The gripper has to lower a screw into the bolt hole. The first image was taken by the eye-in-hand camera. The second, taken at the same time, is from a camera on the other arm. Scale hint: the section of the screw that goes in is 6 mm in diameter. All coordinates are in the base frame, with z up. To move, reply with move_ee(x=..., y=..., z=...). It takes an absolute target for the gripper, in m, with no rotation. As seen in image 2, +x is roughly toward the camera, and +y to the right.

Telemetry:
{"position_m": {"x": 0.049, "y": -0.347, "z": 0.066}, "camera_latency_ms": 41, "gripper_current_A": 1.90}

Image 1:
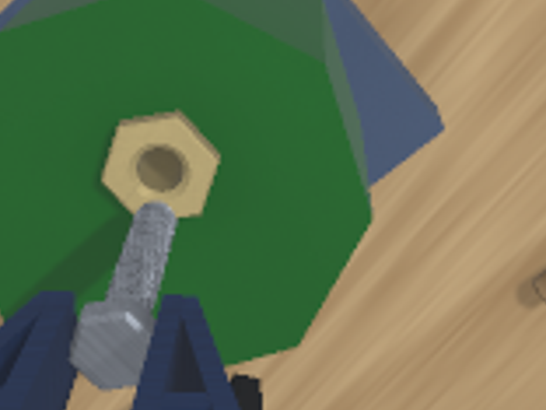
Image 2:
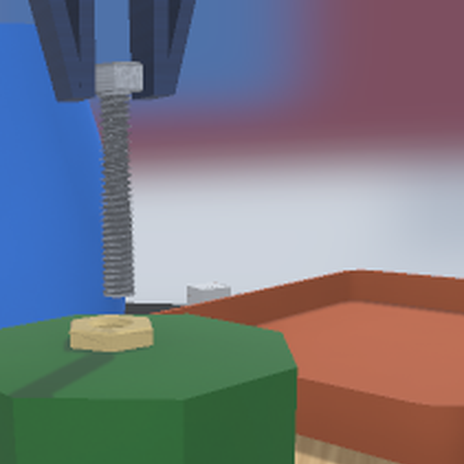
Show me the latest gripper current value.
1.90 A
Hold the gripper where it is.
move_ee(x=0.049, y=-0.347, z=0.066)
